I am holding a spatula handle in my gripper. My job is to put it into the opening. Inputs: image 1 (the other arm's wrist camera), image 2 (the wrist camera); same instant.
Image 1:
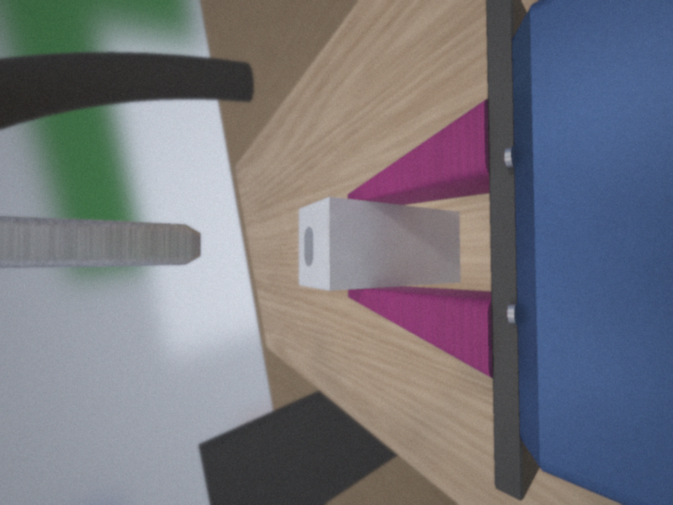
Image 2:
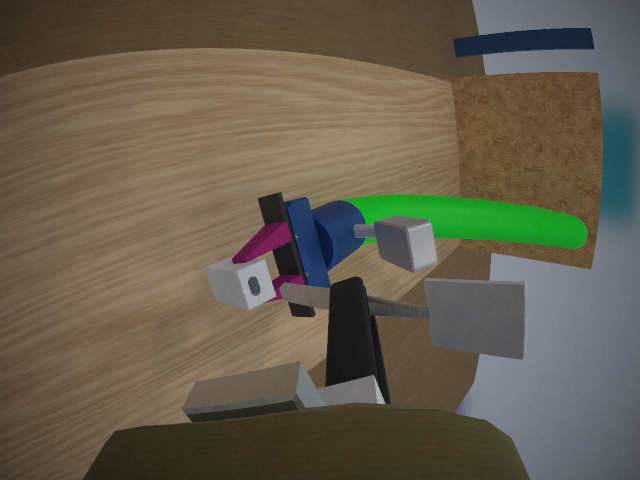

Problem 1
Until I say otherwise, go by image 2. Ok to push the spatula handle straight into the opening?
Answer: Yes. It's lined up and straight, so push it straight in.
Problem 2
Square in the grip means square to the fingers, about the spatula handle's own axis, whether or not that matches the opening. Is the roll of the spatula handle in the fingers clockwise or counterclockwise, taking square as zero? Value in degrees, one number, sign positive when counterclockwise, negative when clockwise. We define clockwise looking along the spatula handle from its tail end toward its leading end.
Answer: -9.2
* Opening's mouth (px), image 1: (308, 246)
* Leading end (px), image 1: (200, 244)
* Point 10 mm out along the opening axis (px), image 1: (281, 246)
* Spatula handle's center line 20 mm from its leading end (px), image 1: (118, 243)
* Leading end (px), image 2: (282, 291)
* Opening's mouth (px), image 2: (254, 286)
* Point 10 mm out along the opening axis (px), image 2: (261, 287)
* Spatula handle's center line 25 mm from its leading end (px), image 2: (308, 296)
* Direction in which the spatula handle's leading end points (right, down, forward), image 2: [-0.67, 0.03, 0.74]
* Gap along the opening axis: 3.52 cm
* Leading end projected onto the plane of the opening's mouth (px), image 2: (254, 286)
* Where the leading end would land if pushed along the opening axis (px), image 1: (308, 246)
